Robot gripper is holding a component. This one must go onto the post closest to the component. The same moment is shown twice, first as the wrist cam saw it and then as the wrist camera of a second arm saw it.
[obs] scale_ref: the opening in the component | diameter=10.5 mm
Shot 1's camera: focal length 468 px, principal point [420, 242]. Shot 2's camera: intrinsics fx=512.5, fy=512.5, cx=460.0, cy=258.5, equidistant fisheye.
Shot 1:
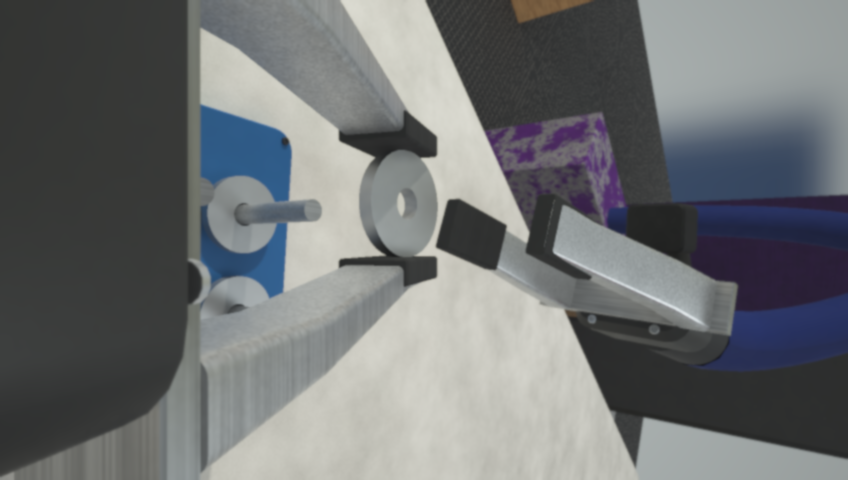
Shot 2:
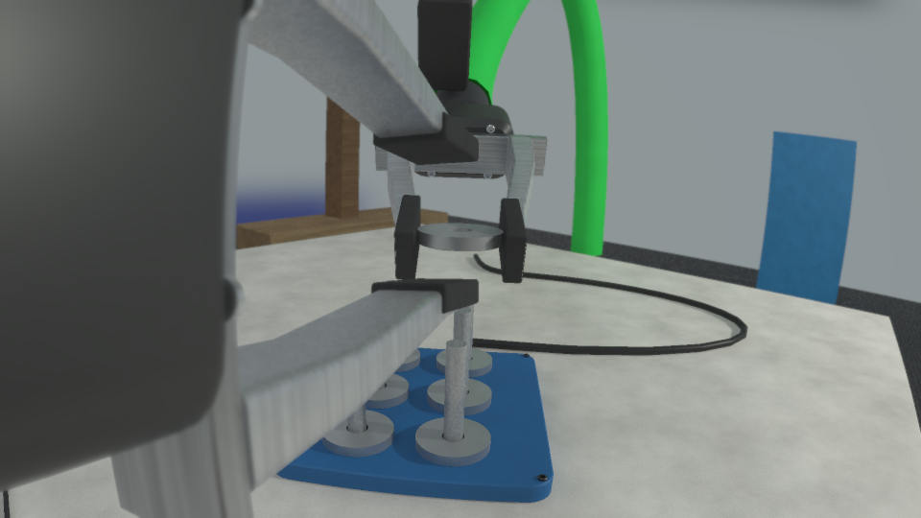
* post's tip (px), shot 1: [313, 210]
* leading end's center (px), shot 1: [394, 204]
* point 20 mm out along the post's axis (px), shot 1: [349, 208]
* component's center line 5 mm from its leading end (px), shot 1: [406, 203]
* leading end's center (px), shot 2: [459, 242]
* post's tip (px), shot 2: [456, 343]
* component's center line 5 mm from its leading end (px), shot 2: [460, 230]
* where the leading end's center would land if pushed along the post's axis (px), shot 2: [456, 341]
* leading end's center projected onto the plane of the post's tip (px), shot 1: [309, 210]

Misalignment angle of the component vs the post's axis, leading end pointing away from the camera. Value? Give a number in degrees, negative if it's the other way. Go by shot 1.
0

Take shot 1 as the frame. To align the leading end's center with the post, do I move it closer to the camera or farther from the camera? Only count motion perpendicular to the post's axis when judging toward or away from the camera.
farther

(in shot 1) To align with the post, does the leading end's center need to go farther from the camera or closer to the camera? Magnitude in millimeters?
farther, 2.1 mm

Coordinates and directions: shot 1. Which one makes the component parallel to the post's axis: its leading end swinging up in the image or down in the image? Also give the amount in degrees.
0°

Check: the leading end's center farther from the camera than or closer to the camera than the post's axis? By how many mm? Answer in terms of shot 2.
farther, 2.1 mm
